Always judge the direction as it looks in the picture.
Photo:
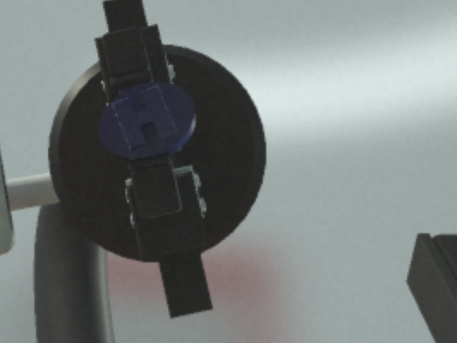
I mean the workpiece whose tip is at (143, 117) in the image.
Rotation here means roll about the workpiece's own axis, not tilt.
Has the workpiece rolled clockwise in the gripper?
no
